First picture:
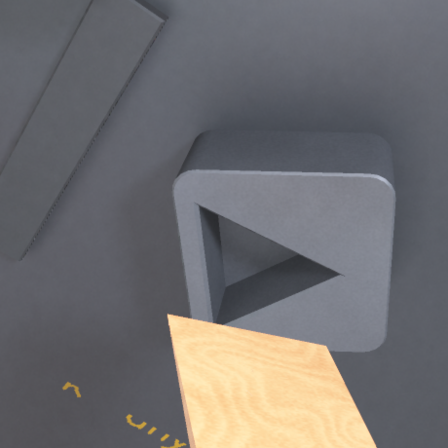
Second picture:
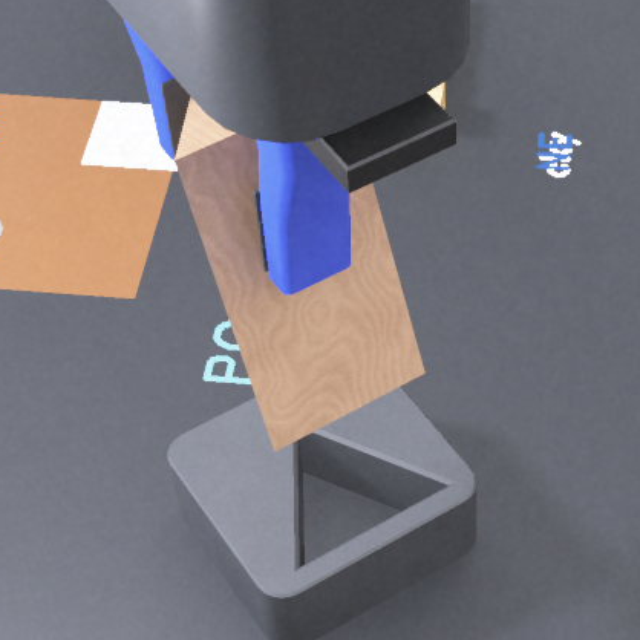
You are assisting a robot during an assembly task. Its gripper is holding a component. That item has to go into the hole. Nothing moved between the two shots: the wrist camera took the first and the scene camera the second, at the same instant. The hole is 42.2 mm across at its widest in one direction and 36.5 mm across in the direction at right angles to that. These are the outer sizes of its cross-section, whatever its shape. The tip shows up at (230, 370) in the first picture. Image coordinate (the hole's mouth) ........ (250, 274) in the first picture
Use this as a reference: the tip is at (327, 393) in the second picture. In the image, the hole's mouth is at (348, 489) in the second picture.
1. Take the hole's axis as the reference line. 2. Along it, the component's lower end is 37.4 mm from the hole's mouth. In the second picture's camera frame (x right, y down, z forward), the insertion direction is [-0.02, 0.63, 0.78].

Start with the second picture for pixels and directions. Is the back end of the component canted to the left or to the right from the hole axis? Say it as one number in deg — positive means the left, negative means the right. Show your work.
Tip at (327, 393)
50 mm back along its center line: (265, 197)
If it were straight, that would be at (312, 237)
The difference has a component of 43.0 px to the left
At about 4.89 px/mm, that's 43.0 / 4.89 = 8.8 mm
Its back end leans asin(8.8 / 50) = 10° that way, so its tip points to the right
=> 10
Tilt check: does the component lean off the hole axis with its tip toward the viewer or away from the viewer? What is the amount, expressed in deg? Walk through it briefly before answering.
If it were straight, the component would be seen about 39° from end-on
It's seen about 59° from end-on
Its back end leans 59 - 39 = 20° away from the viewer, so its tip points toward the viewer
=> toward, 20°
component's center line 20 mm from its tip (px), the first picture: (251, 440)
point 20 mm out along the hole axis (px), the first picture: (238, 324)
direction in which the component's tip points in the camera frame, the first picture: [-0.35, -0.50, 0.79]
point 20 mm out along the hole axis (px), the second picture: (343, 438)
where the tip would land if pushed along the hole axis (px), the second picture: (337, 490)
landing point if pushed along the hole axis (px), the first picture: (254, 267)
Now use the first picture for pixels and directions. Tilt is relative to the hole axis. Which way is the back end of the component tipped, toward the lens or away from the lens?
Toward the lens
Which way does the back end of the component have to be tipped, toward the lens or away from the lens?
Away from the lens
